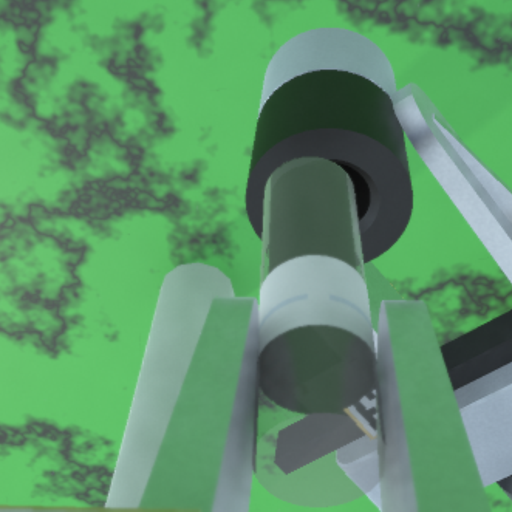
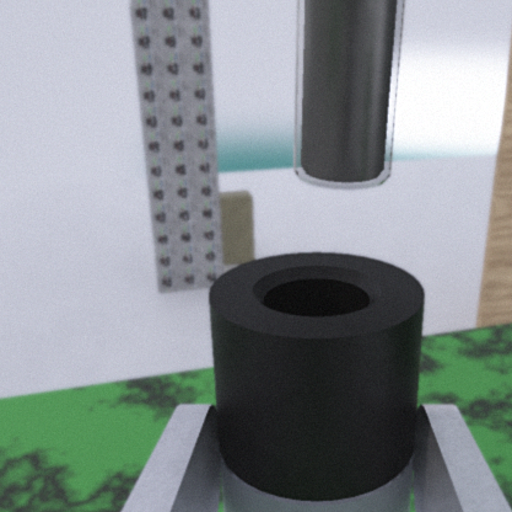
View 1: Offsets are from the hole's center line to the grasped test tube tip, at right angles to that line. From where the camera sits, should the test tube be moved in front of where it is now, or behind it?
behind
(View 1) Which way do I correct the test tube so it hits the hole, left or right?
right
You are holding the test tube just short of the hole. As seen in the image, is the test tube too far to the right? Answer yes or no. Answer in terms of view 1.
No
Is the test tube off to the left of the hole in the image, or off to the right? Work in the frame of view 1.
It's off to the left.
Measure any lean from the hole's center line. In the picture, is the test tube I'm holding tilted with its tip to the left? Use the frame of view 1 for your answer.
Yes
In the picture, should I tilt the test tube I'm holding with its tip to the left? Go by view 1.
No
